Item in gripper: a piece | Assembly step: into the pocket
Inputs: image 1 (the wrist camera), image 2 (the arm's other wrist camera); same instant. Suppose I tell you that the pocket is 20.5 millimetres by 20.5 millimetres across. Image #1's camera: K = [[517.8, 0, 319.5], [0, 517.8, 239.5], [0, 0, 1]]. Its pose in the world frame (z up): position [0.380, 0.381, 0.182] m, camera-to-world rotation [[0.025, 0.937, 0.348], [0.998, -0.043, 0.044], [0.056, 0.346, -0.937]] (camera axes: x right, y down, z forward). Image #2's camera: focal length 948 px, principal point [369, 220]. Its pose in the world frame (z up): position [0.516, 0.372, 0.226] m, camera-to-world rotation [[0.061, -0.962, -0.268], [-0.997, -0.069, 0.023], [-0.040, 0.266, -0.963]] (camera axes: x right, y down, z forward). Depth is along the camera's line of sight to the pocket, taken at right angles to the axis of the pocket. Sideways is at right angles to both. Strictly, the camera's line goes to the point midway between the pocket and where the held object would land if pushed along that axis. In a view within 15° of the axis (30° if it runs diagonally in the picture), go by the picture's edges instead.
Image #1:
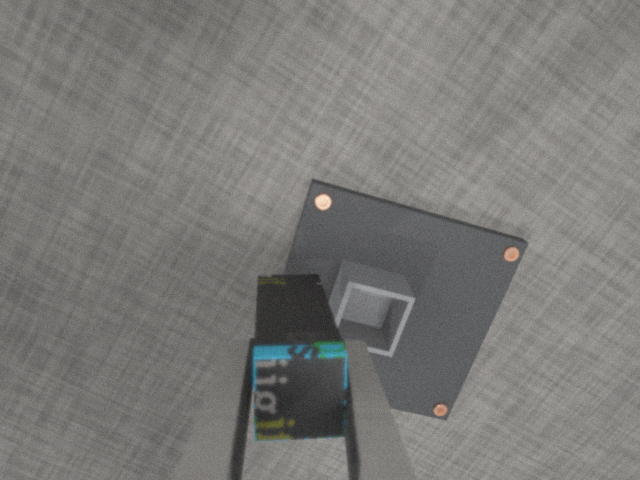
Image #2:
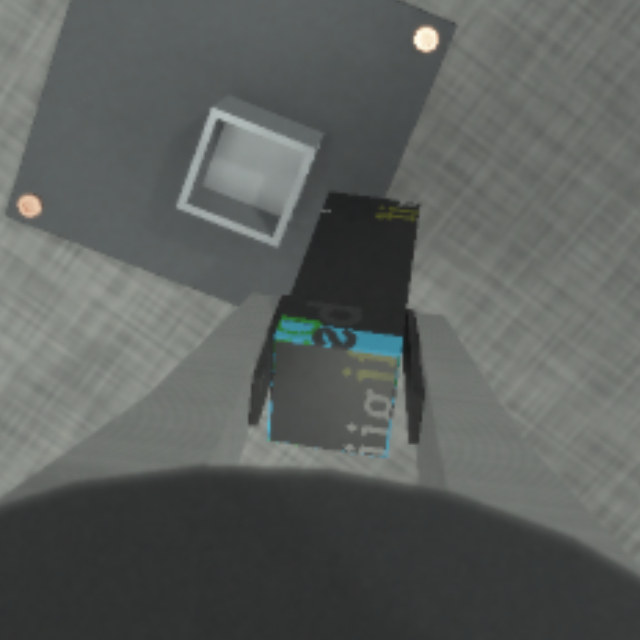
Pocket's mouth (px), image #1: [371, 320]
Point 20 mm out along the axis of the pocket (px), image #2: [228, 201]
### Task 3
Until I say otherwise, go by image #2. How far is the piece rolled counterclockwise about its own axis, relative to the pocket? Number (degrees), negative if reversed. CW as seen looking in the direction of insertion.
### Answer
15
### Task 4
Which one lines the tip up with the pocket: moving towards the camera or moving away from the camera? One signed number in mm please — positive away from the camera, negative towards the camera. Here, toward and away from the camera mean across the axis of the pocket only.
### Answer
-1
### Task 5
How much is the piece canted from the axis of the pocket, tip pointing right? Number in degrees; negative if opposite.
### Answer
0
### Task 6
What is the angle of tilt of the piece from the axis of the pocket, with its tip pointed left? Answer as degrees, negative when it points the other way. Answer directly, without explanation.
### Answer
0
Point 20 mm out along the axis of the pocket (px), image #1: [380, 352]
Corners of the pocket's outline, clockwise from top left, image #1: [352, 287], [408, 301], [388, 351], [333, 338]
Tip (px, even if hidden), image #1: [288, 302]
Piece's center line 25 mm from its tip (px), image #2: [357, 291]
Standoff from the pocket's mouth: 4 mm
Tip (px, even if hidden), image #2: [370, 238]
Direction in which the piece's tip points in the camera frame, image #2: [0.10, -0.39, 0.91]
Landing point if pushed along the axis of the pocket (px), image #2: [370, 233]
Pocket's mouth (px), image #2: [245, 178]
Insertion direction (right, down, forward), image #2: [0.04, -0.27, 0.96]
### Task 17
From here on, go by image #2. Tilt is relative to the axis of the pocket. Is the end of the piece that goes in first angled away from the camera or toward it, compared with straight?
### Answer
toward
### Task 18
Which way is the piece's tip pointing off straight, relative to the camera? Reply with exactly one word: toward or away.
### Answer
toward
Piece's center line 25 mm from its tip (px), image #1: [291, 332]
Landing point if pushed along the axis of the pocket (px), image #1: [288, 297]
